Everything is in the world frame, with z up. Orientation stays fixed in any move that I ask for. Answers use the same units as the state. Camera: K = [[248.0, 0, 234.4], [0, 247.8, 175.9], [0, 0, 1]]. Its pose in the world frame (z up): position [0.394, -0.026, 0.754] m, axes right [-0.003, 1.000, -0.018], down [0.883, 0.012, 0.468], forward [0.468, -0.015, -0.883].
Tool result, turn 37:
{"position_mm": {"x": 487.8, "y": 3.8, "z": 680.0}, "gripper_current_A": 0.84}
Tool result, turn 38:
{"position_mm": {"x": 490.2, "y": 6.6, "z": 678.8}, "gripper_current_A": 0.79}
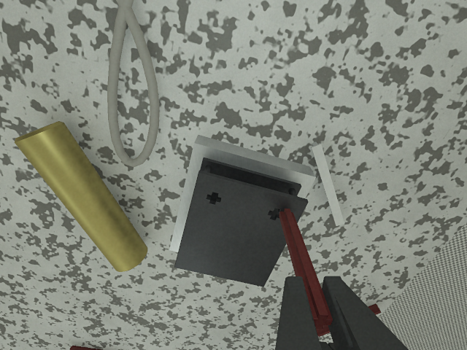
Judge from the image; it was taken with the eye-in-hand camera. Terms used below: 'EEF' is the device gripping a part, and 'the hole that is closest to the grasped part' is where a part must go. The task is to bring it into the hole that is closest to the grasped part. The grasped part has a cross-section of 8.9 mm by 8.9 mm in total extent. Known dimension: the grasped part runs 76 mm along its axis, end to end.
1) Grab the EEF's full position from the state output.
{"x": 490.2, "y": 6.6, "z": 678.8}

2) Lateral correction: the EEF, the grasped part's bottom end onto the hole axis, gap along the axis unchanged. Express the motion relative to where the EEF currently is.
{"x": 1.3, "y": -6.9, "z": 0.0}

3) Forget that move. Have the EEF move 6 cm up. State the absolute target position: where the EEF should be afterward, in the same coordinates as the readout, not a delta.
{"x": 490.2, "y": 6.6, "z": 738.8}

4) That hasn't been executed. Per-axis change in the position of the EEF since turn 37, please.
{"x": 2.4, "y": 2.8, "z": -1.2}

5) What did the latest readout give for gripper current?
0.79 A
